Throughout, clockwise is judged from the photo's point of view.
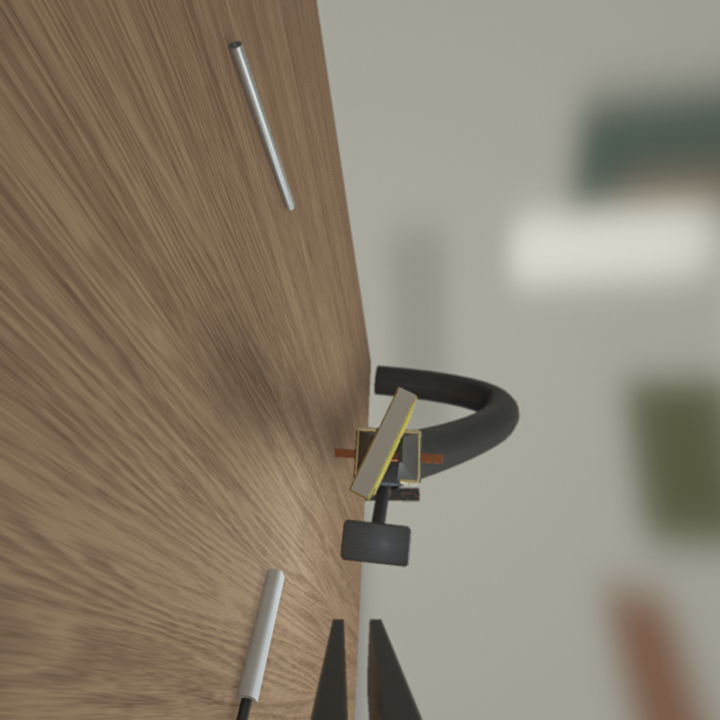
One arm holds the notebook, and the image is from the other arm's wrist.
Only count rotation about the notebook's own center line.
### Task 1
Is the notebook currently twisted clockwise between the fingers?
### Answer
Yes
